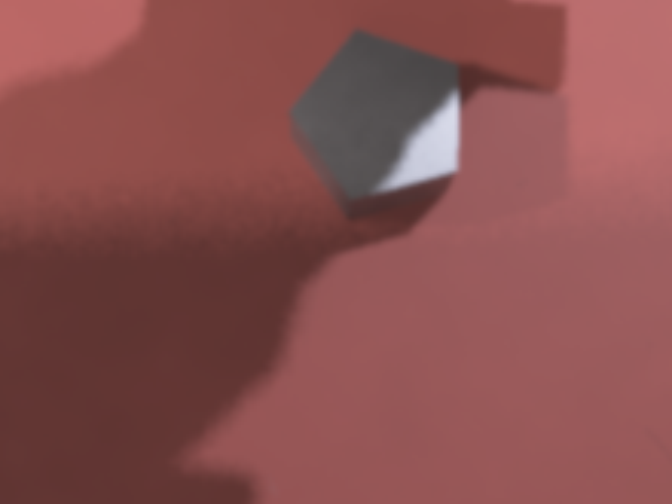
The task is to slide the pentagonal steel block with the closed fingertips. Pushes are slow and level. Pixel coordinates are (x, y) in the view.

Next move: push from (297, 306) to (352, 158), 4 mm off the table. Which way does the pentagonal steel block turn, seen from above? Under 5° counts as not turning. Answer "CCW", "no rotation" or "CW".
no rotation
